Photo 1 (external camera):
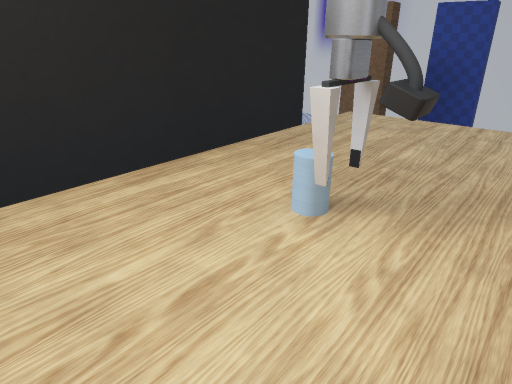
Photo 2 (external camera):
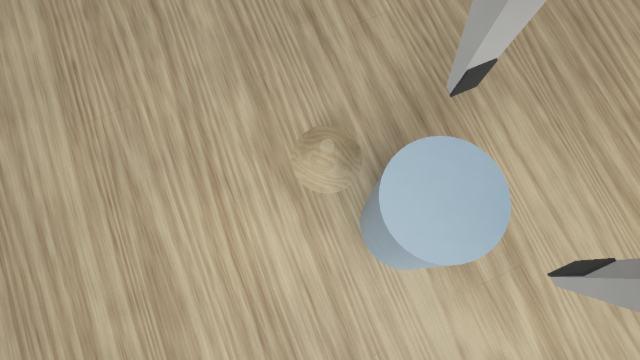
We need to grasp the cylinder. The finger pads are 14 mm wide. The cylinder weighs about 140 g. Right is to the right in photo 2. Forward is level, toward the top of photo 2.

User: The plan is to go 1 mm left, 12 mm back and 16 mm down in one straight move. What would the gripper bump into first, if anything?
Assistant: Nothing
